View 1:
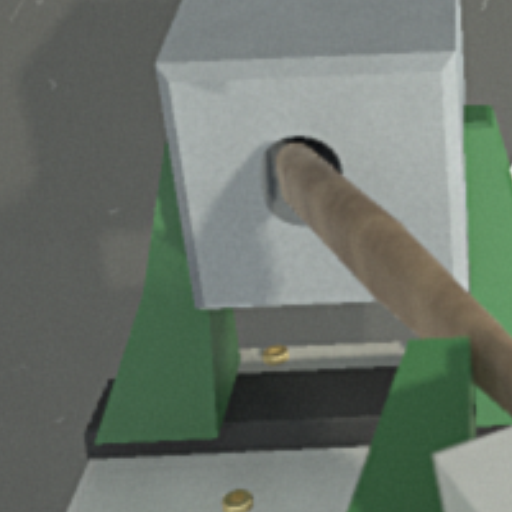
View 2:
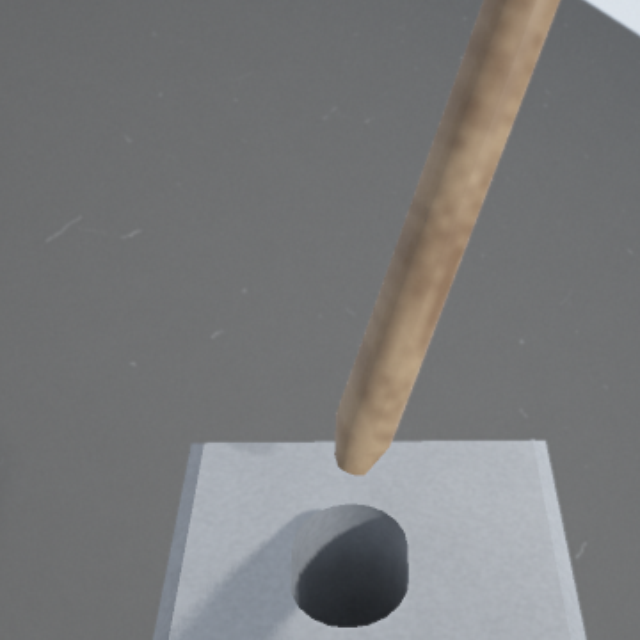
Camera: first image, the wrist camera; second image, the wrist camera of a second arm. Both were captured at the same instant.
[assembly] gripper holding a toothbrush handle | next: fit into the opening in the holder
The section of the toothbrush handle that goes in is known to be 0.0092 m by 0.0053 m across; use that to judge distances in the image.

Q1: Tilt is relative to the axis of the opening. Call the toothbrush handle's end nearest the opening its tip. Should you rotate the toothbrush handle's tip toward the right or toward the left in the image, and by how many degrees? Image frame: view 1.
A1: Toward the right, 13.2°
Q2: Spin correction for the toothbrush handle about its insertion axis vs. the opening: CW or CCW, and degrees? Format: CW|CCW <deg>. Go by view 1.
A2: CW 5.4
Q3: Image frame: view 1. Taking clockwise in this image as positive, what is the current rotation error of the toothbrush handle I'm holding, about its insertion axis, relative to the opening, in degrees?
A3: -5.4°
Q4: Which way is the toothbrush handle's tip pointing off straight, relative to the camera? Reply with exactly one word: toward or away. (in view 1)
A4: away
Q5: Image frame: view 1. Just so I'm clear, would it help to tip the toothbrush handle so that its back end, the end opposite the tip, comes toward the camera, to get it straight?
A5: No
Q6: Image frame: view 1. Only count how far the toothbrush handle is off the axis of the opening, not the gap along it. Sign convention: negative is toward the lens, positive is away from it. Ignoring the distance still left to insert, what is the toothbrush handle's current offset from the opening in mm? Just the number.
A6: -6.9
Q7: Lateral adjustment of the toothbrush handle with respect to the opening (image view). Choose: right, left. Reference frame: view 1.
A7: Right
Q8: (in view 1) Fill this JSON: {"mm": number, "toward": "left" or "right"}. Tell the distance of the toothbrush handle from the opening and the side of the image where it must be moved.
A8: {"mm": 1.7, "toward": "right"}
